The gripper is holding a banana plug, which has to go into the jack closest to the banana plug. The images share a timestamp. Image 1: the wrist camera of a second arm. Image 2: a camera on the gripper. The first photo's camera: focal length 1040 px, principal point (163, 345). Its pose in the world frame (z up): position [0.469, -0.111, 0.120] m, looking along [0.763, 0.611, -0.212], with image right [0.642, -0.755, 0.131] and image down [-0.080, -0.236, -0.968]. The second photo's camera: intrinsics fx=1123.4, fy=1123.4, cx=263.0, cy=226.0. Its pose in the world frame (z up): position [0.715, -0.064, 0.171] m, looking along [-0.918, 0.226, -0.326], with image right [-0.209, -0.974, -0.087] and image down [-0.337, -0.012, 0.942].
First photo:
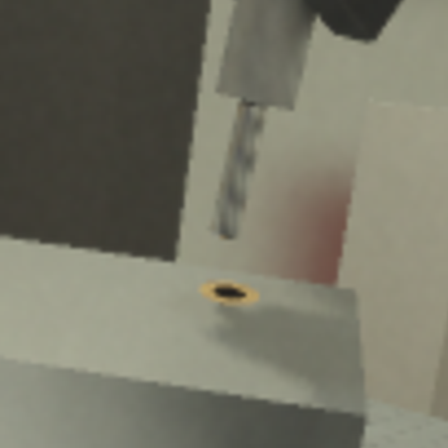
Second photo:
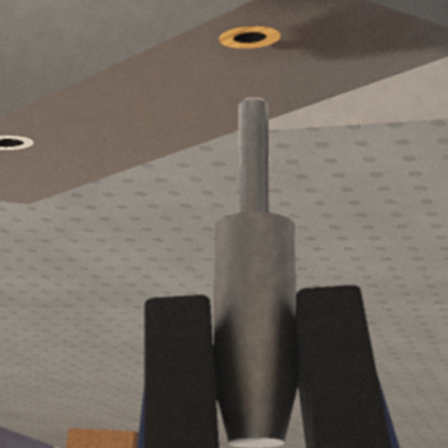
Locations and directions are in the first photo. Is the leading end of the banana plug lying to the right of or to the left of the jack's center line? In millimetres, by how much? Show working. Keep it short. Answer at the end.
Leading end at (223, 237), jack at (229, 292)
Gap along the axis ≈ 8.3 mm
Pushed straight in, it lands at (215, 295)
Its miss has a component of 13.3 px to the left
Scale that way ≈ 7.26 px/mm
Offset = 13.3 / 7.26 = 1.8 mm
So: 1.8 mm left
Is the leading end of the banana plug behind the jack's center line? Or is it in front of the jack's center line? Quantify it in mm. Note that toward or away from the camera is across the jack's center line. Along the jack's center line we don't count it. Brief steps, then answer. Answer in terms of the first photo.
The first photo: leading end at (223, 237), jack at (229, 292)
The second photo: leading end at (253, 101), jack at (249, 37)
Let g be the gap along the axis, d the offset away from the first photo's camera, and s the offset to the right in the first photo
s ≈ -1.8 mm
In the first photo it looks 7.2 mm out along the axis: 0.93 g + 0.36 d = 7.2
In the second photo it looks -0.1 mm across the axis (right is positive): -0.74 d + 0.68 s = -0.1
Solving: g = 8.3 mm, d = -1.5 mm
So: 1.5 mm in front
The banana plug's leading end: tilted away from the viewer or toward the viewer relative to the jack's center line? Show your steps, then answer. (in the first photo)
If it were straight, the banana plug would be seen about 72° from end-on
It's seen about 81° from end-on
Its rear end leans 81 - 72 = 9° away from the viewer, so its leading end points toward the viewer
So: Toward
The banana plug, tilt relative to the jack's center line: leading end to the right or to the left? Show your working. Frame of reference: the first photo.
Leading end at (223, 237)
20 mm back along its center line: (258, 85)
If it were straight, that would be at (243, 85)
The difference has a component of 14.3 px to the right
At about 7.86 px/mm, that's 14.3 / 7.86 = 1.8 mm
Its rear end leans asin(1.8 / 20) = 5° that way, so its leading end points to the left
So: Left
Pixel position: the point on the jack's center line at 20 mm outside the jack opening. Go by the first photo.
(249, 149)
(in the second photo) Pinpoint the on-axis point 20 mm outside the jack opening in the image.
(259, 181)
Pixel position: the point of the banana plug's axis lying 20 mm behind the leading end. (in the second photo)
(254, 240)
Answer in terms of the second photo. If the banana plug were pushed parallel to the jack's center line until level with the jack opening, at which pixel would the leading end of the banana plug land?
(249, 43)
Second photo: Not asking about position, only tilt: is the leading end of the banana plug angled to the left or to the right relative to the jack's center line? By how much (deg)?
3 degrees right
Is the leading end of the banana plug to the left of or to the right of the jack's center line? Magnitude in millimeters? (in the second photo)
0.1 mm left
